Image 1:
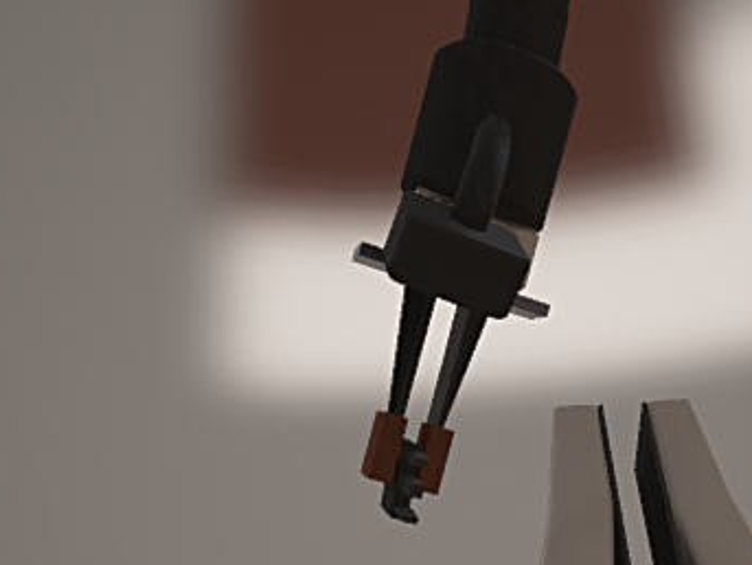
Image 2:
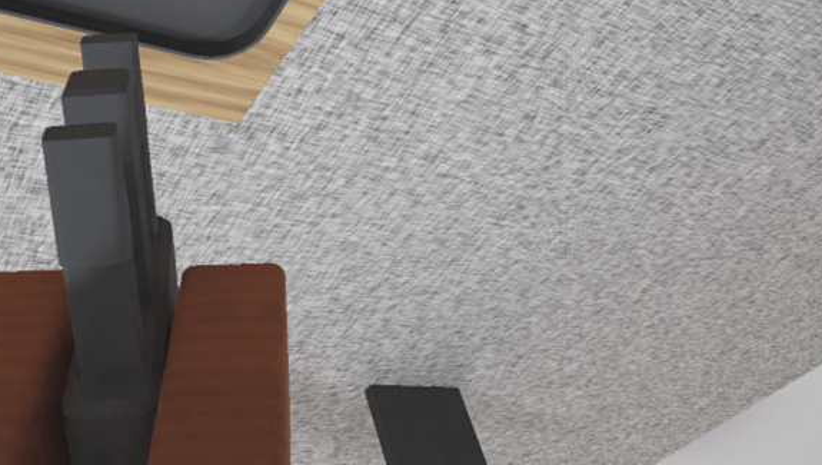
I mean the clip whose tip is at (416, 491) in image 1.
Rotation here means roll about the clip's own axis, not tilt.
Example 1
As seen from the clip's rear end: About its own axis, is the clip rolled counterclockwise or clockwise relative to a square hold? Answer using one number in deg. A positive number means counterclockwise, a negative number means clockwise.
-5
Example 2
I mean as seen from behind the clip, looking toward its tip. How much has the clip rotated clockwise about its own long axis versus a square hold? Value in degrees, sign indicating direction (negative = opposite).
5
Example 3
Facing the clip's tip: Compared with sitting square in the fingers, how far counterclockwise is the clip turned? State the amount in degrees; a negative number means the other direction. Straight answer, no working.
5
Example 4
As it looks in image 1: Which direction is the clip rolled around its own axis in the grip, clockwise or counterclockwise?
counterclockwise
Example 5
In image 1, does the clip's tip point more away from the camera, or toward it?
toward
